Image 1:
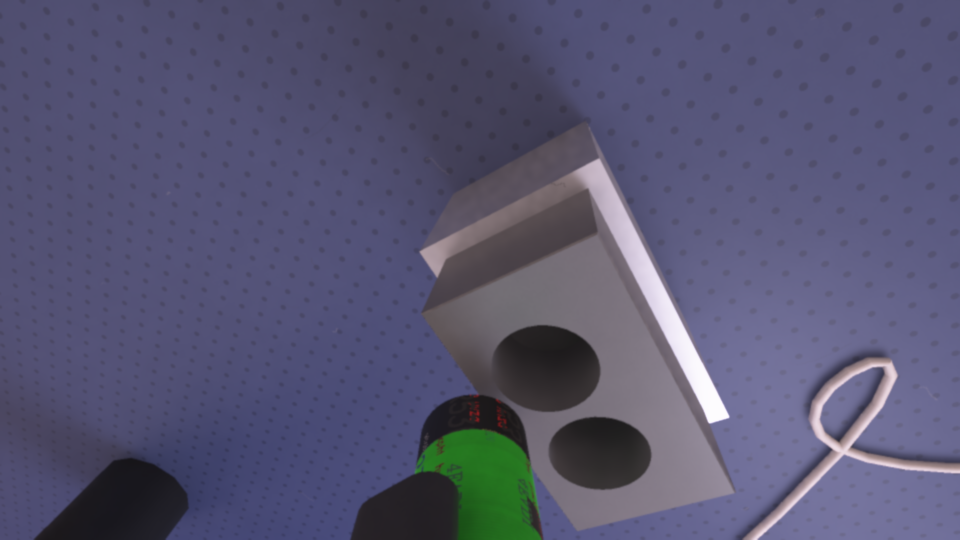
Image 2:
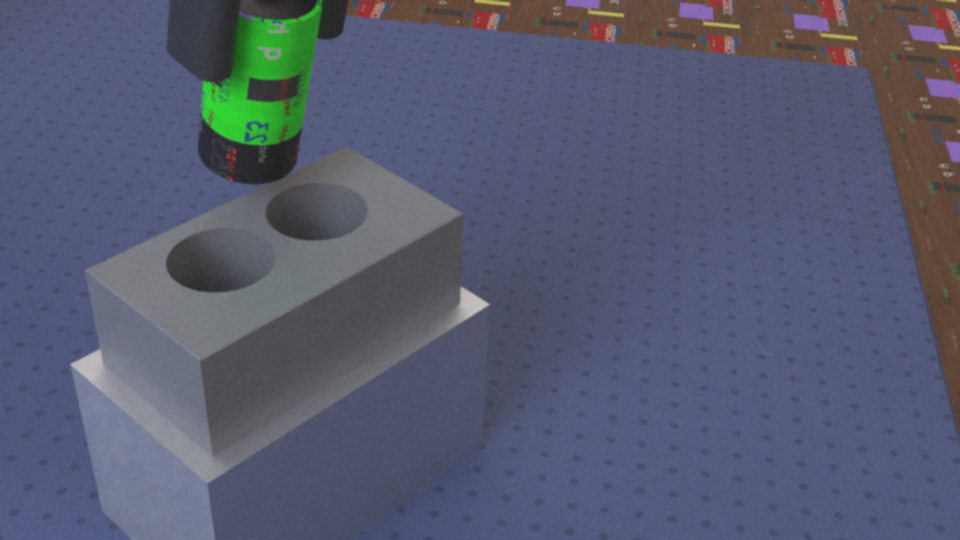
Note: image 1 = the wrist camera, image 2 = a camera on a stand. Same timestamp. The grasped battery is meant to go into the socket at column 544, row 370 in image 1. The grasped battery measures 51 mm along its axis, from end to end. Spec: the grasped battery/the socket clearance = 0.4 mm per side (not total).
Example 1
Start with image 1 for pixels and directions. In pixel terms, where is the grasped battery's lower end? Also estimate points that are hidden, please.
(473, 439)
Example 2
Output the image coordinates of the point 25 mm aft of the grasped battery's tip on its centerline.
(473, 522)
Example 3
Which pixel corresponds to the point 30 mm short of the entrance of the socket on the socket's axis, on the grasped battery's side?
(542, 471)
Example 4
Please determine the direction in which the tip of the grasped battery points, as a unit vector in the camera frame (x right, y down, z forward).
[-0.01, -0.30, 0.96]
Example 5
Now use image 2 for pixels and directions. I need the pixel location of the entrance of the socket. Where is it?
(317, 210)
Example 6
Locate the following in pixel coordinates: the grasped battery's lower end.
(247, 153)
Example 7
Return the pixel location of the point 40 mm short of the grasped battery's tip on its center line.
(264, 26)
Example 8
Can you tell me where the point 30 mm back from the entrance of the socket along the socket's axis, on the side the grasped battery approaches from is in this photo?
(312, 111)
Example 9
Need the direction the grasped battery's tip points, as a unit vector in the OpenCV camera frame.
[-0.23, 0.71, 0.67]
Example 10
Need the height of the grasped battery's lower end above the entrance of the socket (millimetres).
10 mm
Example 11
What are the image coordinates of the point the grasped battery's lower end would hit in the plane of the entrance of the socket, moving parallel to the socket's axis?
(250, 183)
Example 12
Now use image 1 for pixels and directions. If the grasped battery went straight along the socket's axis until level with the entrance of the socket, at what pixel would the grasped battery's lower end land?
(478, 411)
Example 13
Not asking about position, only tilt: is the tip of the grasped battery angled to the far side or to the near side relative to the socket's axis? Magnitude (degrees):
far side, 9 degrees
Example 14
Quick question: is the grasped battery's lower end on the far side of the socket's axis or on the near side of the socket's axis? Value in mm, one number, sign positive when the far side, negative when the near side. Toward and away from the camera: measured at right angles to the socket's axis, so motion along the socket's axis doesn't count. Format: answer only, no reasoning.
16
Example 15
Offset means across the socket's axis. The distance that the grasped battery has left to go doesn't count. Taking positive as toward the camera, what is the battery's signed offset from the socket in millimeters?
-16 mm
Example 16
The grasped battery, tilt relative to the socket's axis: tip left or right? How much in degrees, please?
left, 8 degrees
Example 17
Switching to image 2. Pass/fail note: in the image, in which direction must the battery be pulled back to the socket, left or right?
Right
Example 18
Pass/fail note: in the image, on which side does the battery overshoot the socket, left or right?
Left
